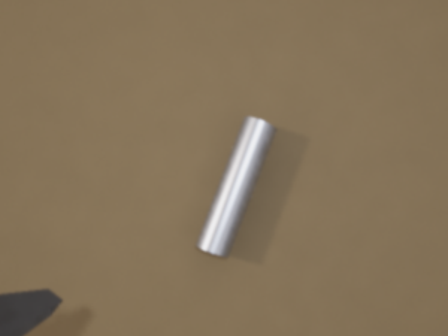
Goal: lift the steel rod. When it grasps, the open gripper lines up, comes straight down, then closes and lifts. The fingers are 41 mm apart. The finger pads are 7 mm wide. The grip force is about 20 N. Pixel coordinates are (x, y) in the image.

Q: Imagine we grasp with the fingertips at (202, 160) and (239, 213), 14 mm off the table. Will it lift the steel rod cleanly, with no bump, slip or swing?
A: No
